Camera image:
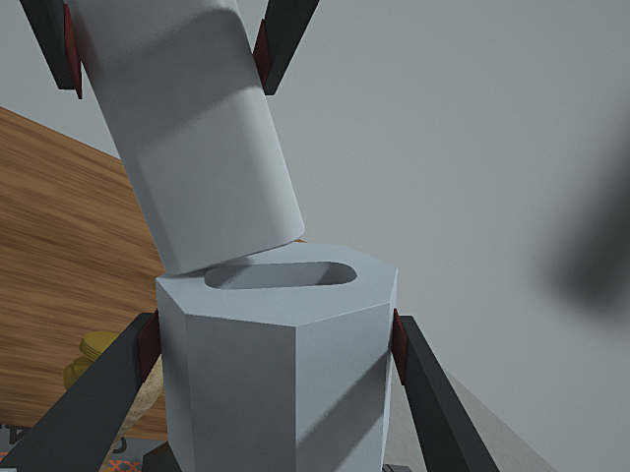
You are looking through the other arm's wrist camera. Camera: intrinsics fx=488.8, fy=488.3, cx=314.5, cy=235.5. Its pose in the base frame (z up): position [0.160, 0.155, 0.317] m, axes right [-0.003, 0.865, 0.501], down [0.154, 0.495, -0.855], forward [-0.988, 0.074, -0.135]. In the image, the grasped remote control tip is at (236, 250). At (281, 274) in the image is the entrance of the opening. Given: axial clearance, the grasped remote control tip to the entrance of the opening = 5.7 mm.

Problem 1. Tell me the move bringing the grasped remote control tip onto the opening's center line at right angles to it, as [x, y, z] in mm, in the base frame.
[3.6, 11.3, 5.9]
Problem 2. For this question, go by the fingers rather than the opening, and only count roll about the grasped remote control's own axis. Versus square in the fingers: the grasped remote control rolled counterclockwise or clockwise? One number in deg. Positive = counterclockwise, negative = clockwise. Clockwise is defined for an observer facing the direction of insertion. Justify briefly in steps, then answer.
Across its leading end, its midline runs from (171, 268) to (303, 232)
Square in the fingers, that would run from (168, 275) to (300, 227)
So it's rolled about 19° clockwise
So: -19
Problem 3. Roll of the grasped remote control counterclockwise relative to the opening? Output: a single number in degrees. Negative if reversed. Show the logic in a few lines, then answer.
Across its leading end, its midline runs from (171, 268) to (303, 232)
Matched to the opening, that would run from (169, 272) to (302, 229)
So it's rolled about 9° clockwise
So: -9
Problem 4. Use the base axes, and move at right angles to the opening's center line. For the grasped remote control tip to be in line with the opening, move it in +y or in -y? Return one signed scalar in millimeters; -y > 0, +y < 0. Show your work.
Move right ≈ 12.2 mm, along [-0.12, 0.86, 0.50]
Move away from the camera ≈ -5.1 mm, along [-0.99, -0.16, 0.04]
y: 12.2 × 0.86 + -5.1 × -0.16 = 11.3 mm
So: -11.3
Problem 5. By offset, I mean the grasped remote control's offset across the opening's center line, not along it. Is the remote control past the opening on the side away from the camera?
Yes
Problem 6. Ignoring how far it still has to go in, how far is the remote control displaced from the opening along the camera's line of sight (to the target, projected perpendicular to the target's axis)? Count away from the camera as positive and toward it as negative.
+5.1 mm
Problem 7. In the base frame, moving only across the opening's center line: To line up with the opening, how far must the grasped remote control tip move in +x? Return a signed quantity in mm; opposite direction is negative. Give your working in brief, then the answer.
Move right ≈ 12.2 mm, along [-0.12, 0.86, 0.50]
Move away from the camera ≈ -5.1 mm, along [-0.99, -0.16, 0.04]
x: 12.2 × -0.12 + -5.1 × -0.99 = 3.6 mm
So: 3.6
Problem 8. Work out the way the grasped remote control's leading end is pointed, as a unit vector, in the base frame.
[-0.14, 0.71, -0.69]
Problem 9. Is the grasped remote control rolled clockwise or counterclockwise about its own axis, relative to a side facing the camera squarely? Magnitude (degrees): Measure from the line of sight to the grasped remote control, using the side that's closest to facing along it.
14 degrees clockwise
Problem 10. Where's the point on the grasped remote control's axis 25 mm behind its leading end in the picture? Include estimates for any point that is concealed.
(206, 165)
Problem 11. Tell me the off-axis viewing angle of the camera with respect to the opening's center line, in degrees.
70
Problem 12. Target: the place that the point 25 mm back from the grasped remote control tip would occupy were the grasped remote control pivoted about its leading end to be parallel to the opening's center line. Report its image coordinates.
(233, 161)
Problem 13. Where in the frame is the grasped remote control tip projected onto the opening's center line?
(281, 254)
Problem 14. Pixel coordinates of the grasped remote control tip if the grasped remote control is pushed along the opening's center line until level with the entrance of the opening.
(237, 269)
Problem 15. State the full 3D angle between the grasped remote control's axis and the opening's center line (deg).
17
